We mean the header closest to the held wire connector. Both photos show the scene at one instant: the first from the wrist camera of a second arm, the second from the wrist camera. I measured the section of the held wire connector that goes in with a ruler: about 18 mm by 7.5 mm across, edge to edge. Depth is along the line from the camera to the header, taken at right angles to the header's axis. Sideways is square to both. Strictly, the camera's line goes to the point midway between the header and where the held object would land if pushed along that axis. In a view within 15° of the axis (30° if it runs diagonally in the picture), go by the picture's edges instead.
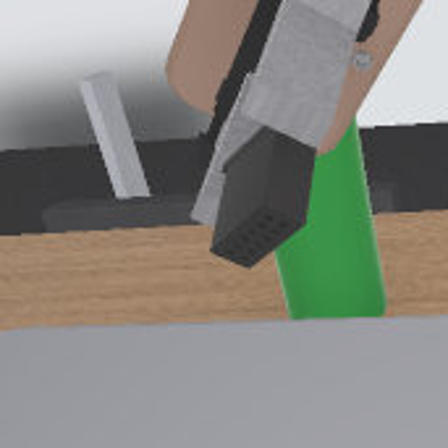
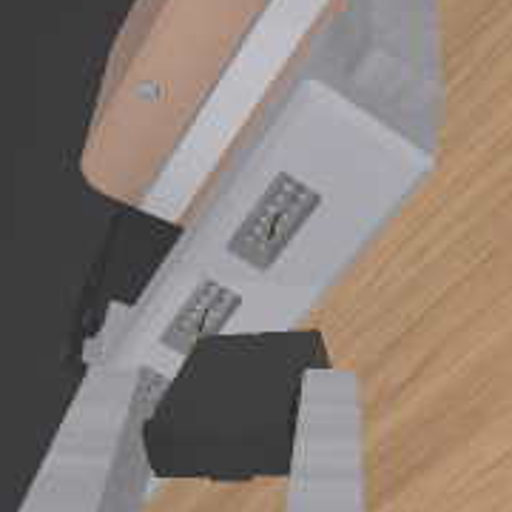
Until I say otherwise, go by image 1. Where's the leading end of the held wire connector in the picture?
[256, 239]
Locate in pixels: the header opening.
[204, 350]
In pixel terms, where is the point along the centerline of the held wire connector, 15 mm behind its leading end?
[269, 167]
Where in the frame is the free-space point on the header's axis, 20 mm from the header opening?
[232, 242]
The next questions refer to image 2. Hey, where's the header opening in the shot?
[272, 223]
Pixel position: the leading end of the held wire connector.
[265, 353]
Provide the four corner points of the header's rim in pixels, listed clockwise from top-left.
[280, 169], [324, 197], [265, 273], [223, 248]
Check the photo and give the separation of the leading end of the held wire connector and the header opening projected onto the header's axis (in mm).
25 mm
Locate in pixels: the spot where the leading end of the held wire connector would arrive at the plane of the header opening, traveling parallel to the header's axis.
[298, 246]
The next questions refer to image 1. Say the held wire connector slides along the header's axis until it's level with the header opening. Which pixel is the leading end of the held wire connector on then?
[225, 371]
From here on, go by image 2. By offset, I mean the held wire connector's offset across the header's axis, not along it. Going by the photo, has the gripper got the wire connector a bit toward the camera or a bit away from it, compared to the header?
A bit away from the camera, 3 mm.
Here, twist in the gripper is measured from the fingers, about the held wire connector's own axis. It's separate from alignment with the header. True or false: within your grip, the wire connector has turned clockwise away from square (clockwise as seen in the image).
False
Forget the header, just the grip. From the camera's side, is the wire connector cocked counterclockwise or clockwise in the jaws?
counterclockwise
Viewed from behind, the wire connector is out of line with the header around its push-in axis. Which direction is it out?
Clockwise
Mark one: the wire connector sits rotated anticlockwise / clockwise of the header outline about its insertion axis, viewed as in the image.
clockwise
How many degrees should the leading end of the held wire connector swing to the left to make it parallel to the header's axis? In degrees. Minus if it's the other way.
5
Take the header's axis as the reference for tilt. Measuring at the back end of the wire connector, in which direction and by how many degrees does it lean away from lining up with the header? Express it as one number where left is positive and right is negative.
+5°
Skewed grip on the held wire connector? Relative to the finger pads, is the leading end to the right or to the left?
Right
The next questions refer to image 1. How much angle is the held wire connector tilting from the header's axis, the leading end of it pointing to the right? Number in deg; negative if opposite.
3
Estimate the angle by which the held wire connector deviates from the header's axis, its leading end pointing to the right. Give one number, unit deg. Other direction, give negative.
3
